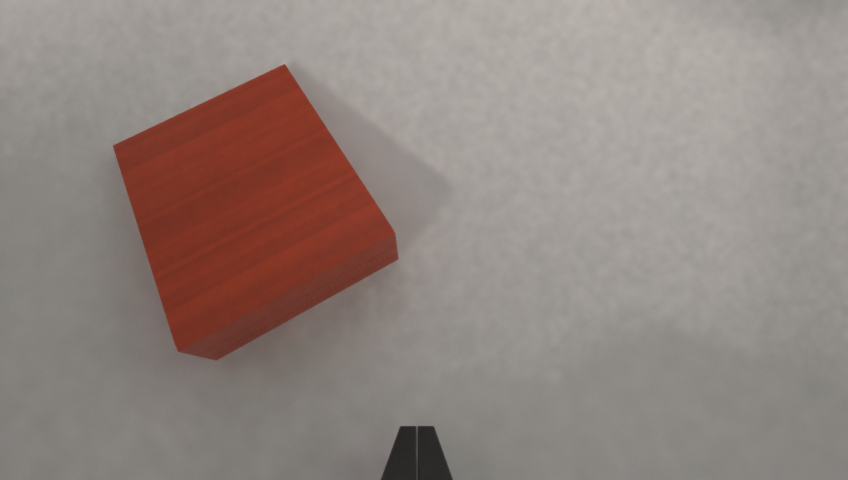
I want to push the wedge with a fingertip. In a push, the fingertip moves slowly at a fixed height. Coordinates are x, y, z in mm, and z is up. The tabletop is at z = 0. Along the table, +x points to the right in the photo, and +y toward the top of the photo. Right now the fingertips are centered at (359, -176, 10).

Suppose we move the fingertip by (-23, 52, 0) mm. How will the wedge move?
It slides, and turns counterclockwise by about 20° (seen from above).

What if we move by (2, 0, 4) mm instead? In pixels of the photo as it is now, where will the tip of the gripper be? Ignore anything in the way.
(425, 441)
